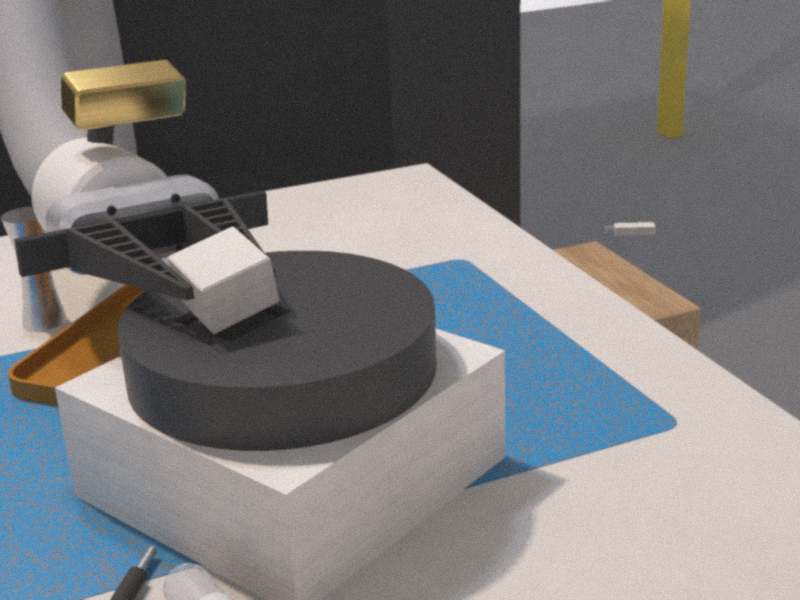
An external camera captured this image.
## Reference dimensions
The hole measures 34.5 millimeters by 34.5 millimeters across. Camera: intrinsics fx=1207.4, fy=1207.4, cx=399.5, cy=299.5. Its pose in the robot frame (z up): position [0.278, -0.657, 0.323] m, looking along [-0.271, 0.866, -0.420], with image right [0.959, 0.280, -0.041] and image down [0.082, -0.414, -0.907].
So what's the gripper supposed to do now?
Swing the grasped object's upper end 6.4° right and 12.6° away from the camera, pivoting on its leading end. Roll it 16.8° counterclockwise, as seen from its upper end. Move the grasped object 0.7 mm right and 0.8 mm toward the camera. Then slide it straight in.
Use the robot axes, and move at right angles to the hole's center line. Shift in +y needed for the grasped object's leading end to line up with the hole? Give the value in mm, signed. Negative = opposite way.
-0.4
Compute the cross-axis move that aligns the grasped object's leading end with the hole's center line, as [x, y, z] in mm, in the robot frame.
[1.0, -0.4, 0.0]
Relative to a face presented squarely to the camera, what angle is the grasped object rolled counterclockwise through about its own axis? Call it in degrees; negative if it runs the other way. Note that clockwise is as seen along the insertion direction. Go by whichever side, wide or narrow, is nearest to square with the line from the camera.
19.9
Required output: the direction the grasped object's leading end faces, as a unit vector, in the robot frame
[0.00, 0.24, -0.97]
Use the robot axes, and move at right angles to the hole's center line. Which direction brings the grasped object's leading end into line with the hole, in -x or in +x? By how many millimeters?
+x, 1.0 mm
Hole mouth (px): (232, 315)
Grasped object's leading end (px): (229, 301)
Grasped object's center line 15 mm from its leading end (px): (222, 275)
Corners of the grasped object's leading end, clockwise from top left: (182, 300), (243, 270), (277, 302), (214, 333)
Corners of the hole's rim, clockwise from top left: (178, 319), (233, 293), (286, 310), (231, 339)
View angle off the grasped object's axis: 53.5°
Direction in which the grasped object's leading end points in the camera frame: [0.11, 0.78, 0.62]
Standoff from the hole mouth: 6.6 mm
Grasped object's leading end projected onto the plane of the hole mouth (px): (230, 314)
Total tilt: 14.1°
